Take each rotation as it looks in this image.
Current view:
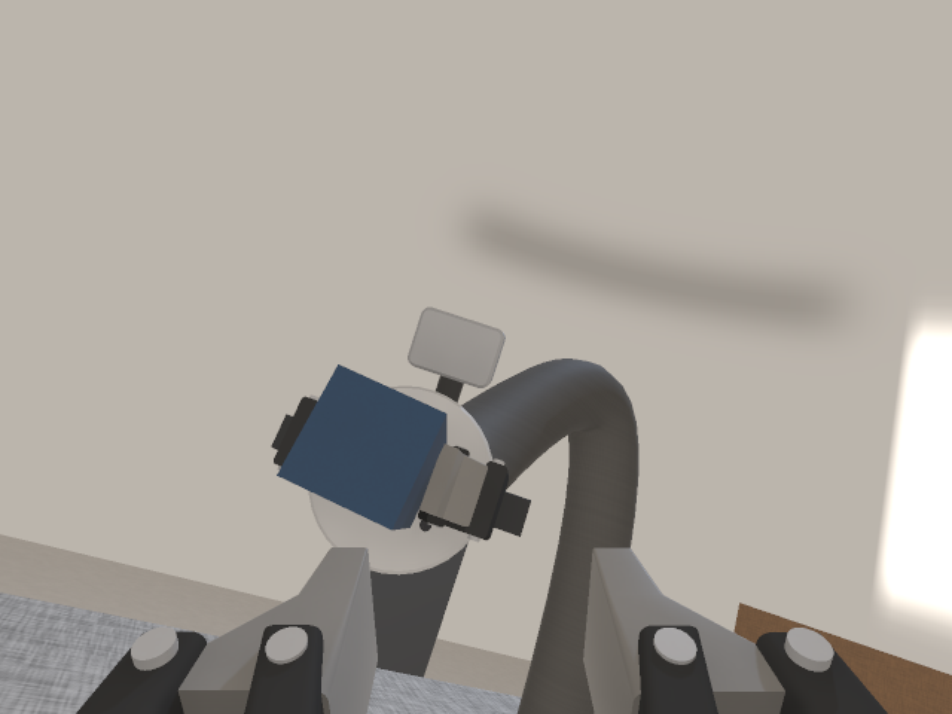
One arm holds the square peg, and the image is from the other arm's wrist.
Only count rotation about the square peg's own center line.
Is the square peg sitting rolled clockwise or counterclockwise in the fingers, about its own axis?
Clockwise
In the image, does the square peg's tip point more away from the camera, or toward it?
Toward
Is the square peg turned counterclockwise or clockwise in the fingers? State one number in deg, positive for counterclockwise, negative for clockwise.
-5
